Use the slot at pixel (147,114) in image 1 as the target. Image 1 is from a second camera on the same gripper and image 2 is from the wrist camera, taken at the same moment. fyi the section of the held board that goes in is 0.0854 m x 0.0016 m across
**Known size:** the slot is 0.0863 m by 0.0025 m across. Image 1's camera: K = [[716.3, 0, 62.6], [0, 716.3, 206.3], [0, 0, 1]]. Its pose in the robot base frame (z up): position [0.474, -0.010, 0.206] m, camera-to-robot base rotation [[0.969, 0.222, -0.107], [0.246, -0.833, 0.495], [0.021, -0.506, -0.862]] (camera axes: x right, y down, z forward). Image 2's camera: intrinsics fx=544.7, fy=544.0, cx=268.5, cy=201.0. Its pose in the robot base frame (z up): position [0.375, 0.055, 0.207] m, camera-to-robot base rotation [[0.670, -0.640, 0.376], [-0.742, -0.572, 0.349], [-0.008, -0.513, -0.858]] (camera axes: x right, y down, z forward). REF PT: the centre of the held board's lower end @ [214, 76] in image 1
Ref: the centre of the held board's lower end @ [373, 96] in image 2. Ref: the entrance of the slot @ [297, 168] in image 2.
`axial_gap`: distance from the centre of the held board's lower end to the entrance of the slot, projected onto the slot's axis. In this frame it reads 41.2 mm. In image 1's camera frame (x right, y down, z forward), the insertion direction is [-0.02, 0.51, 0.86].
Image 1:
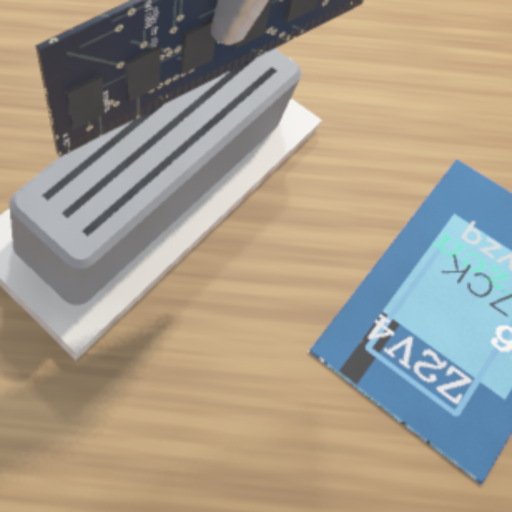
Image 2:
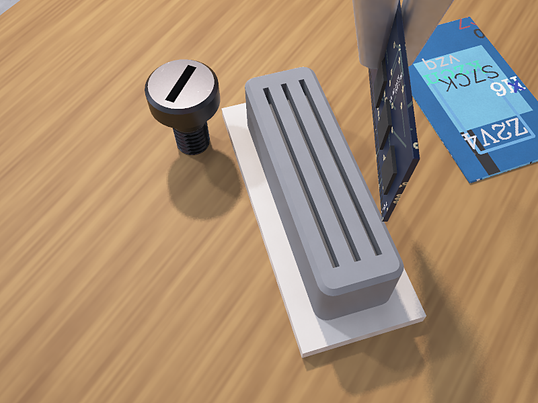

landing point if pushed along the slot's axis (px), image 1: [185, 170]
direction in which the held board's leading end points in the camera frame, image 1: [0.09, 0.45, 0.89]
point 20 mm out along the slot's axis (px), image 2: [299, 136]
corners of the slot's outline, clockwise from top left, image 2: [263, 90], [269, 89], [338, 263], [331, 265]
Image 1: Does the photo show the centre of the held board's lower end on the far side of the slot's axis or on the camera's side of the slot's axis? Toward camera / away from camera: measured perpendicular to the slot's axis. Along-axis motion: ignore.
camera's side
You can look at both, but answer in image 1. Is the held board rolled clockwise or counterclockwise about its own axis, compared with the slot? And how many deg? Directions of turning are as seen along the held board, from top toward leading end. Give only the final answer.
17° clockwise
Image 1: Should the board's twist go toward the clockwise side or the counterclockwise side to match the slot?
counterclockwise
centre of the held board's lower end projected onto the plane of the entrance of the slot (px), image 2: [356, 169]
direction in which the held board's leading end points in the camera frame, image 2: [0.01, 0.40, 0.92]
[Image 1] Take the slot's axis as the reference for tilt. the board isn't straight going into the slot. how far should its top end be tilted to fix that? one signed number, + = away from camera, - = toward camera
+5°
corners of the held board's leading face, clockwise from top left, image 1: [64, 149], [351, 4], [355, 8], [67, 154]
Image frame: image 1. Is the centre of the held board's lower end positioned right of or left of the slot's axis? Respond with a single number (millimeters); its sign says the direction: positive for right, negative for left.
+15.0
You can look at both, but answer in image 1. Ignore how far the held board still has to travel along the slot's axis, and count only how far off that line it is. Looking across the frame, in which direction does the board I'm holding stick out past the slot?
To the right.
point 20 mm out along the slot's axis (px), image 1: [155, 70]
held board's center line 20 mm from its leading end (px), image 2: [384, 56]
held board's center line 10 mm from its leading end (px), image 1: [218, 49]
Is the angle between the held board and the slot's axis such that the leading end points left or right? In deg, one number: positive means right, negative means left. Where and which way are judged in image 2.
-1
